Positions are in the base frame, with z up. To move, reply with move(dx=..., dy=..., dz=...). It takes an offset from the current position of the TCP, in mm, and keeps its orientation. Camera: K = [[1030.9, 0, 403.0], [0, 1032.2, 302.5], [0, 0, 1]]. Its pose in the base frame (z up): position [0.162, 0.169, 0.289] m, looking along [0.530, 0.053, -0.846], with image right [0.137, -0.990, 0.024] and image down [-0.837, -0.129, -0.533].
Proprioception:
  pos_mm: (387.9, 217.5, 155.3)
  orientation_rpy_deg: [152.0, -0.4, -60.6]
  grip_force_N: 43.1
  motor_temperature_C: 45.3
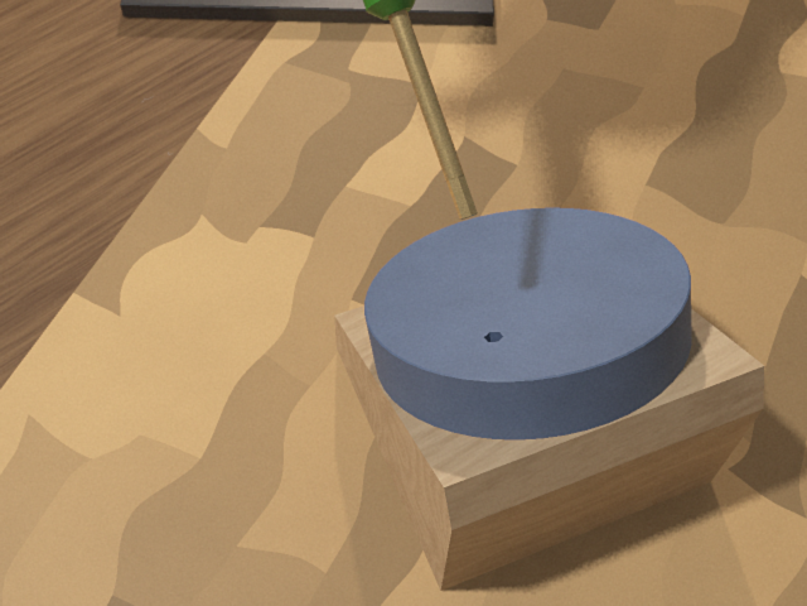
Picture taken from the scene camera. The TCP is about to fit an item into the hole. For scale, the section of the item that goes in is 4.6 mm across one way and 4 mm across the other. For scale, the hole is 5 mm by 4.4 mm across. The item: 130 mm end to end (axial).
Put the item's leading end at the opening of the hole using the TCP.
move(dx=-16.5, dy=-10.0, dz=-26.0)
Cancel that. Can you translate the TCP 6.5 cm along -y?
move(dx=0.0, dy=-65.0, dz=0.0)
